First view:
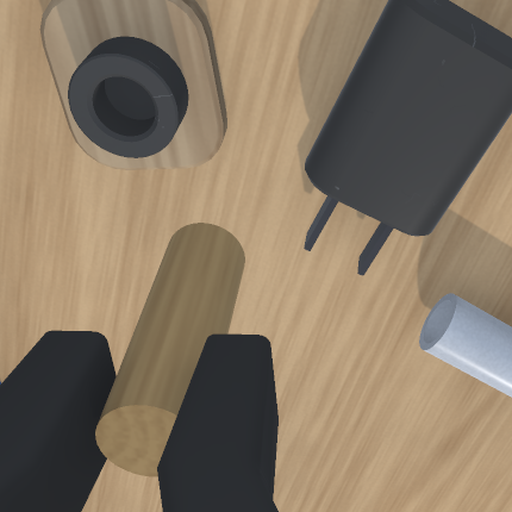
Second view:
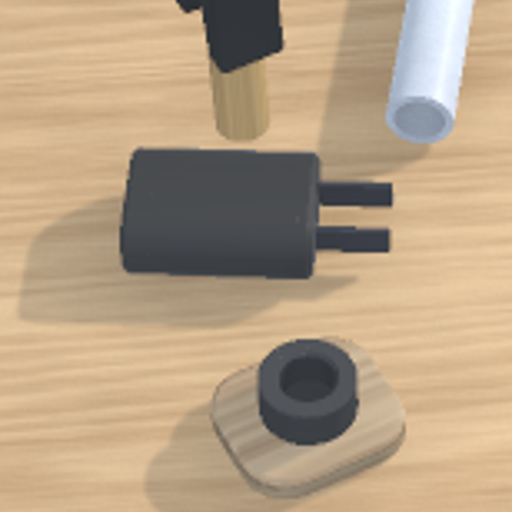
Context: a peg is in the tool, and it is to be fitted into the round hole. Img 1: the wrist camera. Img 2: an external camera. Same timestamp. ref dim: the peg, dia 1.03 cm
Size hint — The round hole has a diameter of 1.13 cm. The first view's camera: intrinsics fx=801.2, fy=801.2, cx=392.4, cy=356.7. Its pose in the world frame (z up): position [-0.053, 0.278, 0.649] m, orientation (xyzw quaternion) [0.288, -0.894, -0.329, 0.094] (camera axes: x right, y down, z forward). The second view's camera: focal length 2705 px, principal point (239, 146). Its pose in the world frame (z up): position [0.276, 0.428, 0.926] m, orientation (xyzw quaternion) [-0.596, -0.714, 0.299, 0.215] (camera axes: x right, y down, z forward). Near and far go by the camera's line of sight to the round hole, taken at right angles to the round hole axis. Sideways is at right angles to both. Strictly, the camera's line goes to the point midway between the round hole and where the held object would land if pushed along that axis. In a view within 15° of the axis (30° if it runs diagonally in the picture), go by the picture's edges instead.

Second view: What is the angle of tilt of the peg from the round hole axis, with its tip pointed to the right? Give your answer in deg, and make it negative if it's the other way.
1
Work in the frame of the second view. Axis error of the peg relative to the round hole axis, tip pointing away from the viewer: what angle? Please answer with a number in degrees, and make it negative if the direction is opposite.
-1
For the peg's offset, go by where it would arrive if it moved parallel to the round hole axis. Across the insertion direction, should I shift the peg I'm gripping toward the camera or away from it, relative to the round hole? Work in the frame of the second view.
I should shift it toward the camera.
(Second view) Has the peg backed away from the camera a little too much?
Yes
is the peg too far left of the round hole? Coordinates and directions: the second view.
yes
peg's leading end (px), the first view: (206, 256)
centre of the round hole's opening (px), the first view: (122, 108)
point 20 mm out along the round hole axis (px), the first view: (88, 159)
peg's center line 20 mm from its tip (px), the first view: (177, 350)
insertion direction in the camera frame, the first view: [0.02, -0.64, 0.77]
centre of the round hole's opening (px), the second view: (307, 376)
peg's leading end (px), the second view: (243, 122)
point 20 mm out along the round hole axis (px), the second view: (303, 311)
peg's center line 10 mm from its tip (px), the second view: (239, 84)
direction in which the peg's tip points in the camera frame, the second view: [0.07, 0.70, 0.71]
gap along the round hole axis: 48.5 mm
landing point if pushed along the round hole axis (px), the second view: (254, 288)
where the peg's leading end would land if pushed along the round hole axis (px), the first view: (260, 109)
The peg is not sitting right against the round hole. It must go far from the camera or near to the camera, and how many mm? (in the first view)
Far from the camera, by 14.0 mm.
